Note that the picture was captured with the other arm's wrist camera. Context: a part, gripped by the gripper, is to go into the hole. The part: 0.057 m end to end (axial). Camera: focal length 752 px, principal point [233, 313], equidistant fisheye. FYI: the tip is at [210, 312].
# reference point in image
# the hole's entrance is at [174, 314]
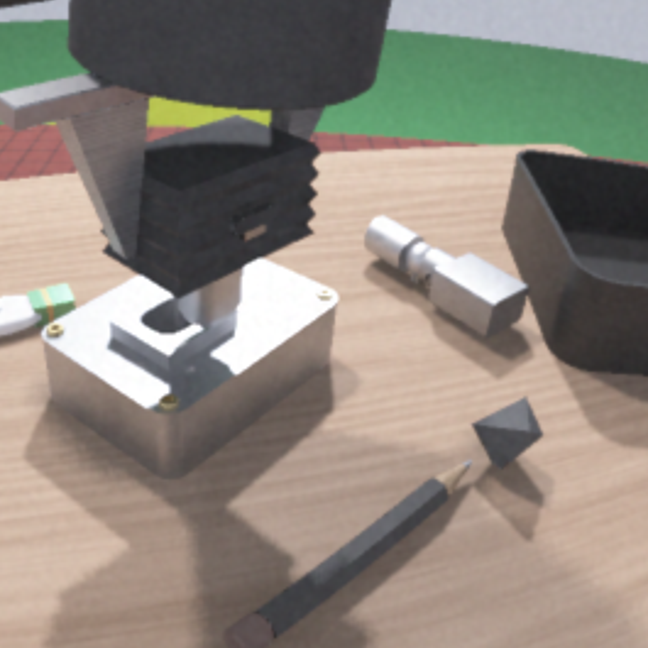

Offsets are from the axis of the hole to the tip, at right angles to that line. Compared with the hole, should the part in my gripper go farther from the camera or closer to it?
It should go farther from the camera.
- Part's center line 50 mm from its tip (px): [211, 169]
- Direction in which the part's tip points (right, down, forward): [-0.02, 0.83, 0.56]
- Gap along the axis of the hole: 6.1 mm
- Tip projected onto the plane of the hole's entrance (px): [210, 328]
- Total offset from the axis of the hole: 14.3 mm
